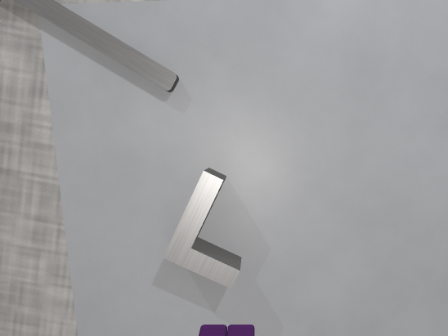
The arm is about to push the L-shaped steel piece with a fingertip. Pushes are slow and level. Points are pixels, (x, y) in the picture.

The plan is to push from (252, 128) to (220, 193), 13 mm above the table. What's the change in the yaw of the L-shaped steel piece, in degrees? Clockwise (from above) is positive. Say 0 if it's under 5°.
0
